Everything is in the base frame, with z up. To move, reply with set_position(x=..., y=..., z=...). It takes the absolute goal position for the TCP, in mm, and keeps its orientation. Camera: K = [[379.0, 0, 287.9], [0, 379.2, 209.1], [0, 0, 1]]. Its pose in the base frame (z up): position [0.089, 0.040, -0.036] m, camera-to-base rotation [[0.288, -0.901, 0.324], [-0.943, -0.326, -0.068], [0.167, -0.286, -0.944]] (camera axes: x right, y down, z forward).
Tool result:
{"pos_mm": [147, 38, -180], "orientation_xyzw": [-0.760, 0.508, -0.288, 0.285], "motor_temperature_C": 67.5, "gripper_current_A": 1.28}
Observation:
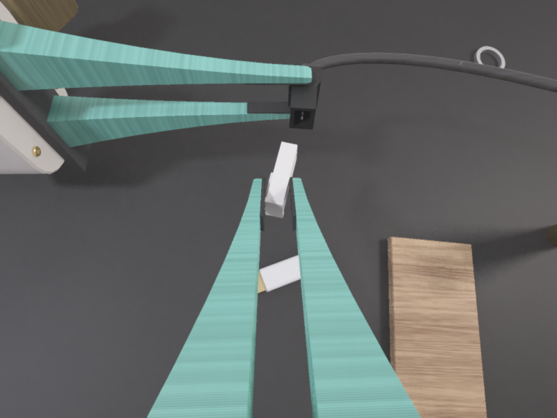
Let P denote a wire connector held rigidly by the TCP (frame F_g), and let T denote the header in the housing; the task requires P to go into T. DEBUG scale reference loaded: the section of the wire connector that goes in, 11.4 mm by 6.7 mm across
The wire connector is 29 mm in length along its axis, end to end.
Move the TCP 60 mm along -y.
set_position(x=147, y=-22, z=-180)
